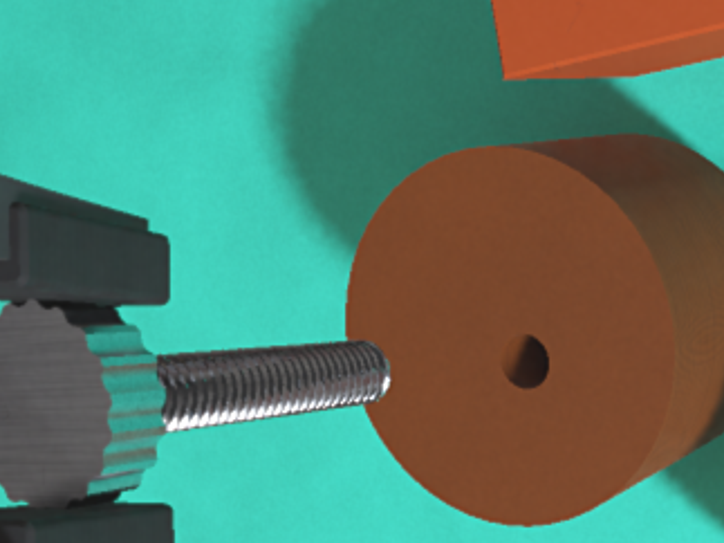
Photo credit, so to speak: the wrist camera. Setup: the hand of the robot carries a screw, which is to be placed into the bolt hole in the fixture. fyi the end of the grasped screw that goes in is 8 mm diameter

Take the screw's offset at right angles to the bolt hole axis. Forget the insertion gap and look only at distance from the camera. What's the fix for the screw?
Move it away from the camera.
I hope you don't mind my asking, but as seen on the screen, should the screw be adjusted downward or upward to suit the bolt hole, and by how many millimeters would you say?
Downward, 5.3 mm
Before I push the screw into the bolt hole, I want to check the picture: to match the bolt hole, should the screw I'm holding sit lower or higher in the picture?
lower
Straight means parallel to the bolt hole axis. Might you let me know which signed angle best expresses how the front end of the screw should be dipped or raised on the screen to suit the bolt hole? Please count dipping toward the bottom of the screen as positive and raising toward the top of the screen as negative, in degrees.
-6°
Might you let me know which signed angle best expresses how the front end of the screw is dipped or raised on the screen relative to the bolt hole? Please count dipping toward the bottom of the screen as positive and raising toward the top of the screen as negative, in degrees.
+6°
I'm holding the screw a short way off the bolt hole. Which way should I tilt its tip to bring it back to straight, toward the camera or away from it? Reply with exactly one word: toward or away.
toward
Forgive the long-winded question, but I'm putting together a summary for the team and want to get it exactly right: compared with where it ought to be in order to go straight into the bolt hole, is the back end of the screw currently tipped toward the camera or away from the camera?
Toward
